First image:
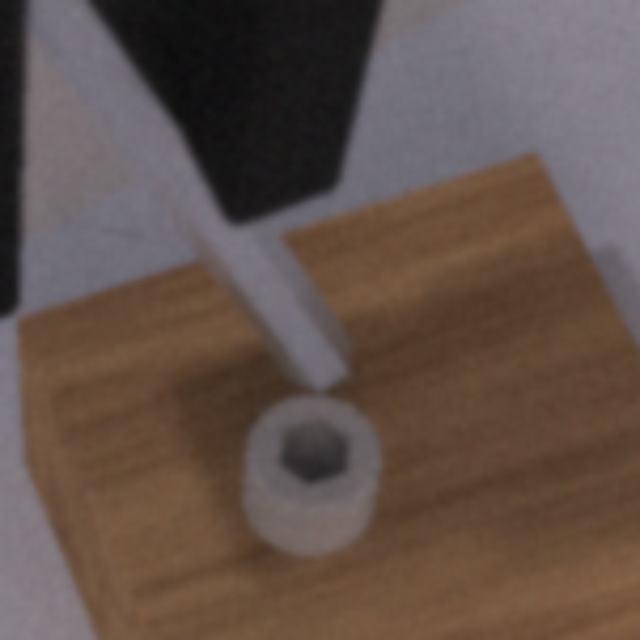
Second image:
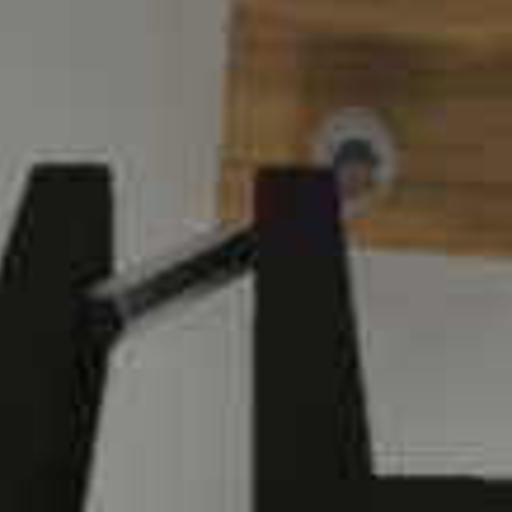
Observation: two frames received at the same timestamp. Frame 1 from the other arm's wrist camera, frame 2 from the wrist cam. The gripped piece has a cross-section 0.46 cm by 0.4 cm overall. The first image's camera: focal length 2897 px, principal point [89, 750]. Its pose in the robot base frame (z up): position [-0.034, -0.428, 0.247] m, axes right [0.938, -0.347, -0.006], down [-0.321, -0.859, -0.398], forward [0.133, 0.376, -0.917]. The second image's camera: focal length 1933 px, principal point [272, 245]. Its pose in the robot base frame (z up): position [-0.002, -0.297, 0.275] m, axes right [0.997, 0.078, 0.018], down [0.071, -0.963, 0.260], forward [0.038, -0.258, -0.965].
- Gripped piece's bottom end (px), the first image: [321, 360]
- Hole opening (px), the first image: [314, 451]
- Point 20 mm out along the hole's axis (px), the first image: [335, 293]
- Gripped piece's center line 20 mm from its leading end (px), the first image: [224, 226]
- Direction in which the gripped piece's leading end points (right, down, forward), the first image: [0.36, 0.28, 0.89]
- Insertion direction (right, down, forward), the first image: [0.01, 0.40, 0.92]
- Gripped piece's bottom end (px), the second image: [359, 184]
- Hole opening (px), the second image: [354, 160]
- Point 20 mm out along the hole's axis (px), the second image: [367, 204]
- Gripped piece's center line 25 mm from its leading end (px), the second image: [274, 228]
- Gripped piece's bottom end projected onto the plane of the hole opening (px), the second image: [352, 159]
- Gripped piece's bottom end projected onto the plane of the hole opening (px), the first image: [310, 450]
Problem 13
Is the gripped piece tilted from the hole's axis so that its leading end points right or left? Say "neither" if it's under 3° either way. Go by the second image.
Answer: Right
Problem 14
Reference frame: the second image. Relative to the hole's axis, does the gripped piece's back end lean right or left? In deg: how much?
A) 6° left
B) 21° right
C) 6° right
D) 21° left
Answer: D
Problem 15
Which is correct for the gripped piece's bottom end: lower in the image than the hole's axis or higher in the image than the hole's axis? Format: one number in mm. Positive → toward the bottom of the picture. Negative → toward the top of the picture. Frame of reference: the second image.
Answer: 0
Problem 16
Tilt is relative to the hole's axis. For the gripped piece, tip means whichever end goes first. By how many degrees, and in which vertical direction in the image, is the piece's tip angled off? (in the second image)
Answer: 3° down
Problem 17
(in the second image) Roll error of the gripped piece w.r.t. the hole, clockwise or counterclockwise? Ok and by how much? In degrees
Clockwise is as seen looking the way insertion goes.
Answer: 4° counterclockwise
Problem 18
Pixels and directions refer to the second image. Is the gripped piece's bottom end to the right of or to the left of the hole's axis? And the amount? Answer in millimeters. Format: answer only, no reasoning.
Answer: 0 mm
